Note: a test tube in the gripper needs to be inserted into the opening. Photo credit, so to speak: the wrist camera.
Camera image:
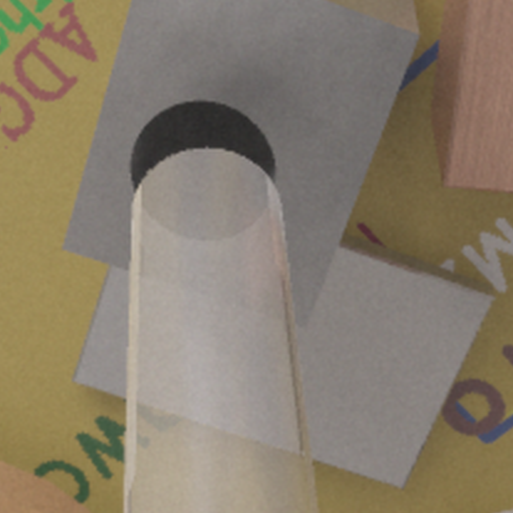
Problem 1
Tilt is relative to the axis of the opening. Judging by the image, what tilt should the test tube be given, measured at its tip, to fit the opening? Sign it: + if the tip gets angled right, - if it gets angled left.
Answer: 7°

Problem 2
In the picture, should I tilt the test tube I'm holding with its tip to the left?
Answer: No

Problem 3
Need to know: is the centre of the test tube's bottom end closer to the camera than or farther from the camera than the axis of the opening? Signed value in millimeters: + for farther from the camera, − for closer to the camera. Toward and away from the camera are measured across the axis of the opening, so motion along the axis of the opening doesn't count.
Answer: -3.8

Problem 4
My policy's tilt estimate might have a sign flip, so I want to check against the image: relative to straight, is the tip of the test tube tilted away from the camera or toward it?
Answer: The tip is tilted toward the camera.

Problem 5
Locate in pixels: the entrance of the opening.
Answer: [203, 172]

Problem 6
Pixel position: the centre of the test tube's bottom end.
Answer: [207, 211]

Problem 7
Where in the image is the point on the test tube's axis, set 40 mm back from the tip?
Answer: [216, 424]

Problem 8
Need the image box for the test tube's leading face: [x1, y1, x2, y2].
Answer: [140, 150, 273, 267]

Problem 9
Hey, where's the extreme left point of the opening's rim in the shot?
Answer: [131, 155]

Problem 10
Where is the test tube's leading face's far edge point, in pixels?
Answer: [194, 266]

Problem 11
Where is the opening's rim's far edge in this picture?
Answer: [189, 238]

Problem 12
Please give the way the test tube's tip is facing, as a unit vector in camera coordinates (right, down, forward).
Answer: [-0.09, -0.66, 0.75]

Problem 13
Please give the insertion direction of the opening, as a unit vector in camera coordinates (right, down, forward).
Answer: [0.00, -0.53, 0.85]

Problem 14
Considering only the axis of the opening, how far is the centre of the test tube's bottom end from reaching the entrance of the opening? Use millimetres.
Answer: 22.4 mm

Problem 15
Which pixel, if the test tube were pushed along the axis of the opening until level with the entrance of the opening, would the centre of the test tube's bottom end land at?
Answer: [219, 147]

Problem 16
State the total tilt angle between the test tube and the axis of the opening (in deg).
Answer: 11°
